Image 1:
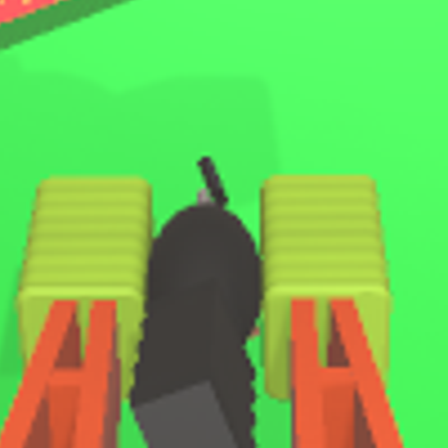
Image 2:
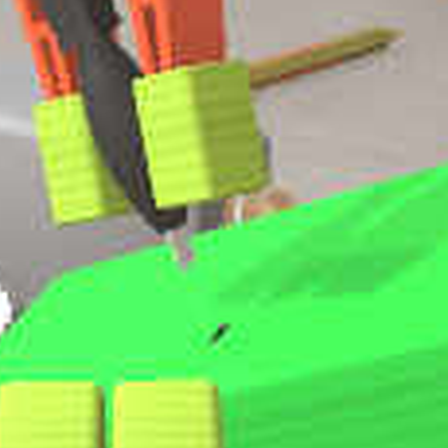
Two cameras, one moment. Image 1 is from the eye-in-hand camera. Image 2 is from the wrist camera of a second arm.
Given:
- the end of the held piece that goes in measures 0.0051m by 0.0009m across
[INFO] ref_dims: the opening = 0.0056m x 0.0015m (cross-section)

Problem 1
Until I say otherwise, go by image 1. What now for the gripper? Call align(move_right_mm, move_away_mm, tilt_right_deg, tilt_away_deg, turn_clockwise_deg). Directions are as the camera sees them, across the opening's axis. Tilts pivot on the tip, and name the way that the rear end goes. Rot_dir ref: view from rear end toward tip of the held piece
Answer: align(0.0, 0.2, 0, 0, 0)
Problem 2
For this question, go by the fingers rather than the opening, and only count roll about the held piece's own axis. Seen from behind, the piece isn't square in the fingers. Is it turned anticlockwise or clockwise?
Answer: anticlockwise
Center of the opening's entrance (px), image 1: (213, 182)
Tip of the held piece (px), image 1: (210, 211)
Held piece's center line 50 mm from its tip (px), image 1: (193, 431)
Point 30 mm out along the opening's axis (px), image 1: (205, 280)
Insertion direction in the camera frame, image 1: [0.01, -0.20, 0.98]
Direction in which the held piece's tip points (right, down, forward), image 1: [0.02, -0.20, 0.98]
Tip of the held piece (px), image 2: (189, 264)
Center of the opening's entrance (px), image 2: (220, 332)
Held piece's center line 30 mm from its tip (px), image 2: (101, 61)
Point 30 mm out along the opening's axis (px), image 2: (134, 135)
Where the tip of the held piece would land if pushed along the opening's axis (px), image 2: (219, 333)
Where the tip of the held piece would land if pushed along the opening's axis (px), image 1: (213, 180)
